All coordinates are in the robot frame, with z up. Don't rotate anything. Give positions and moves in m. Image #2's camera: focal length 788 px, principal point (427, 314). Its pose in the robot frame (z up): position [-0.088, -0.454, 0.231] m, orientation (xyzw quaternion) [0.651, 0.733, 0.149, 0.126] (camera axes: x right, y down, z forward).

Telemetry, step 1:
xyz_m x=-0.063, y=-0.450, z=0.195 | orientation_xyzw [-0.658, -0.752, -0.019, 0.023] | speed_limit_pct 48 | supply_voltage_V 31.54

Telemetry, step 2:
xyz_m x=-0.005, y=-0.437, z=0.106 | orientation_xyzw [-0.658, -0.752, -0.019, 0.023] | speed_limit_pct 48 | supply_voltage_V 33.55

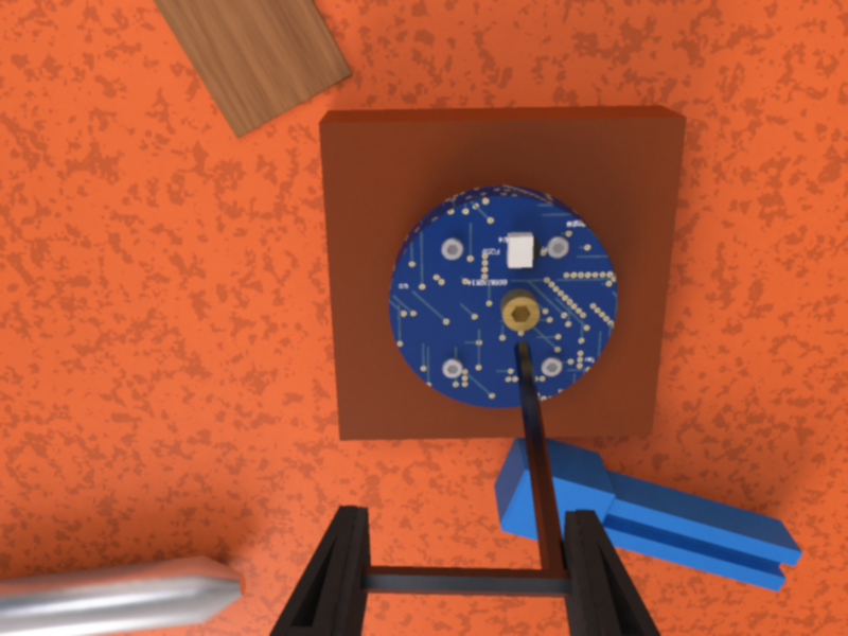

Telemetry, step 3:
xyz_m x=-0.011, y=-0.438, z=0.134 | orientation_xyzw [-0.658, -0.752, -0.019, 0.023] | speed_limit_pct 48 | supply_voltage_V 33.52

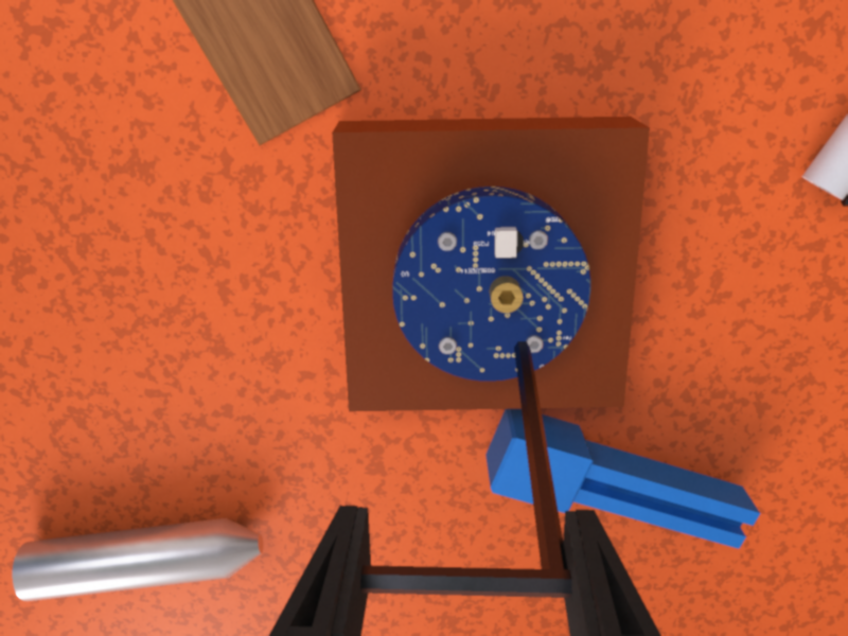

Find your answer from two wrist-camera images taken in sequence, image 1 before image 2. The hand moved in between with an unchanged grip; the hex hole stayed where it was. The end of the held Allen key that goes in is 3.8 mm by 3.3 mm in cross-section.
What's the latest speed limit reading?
48%
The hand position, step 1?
x=-0.063, y=-0.450, z=0.195
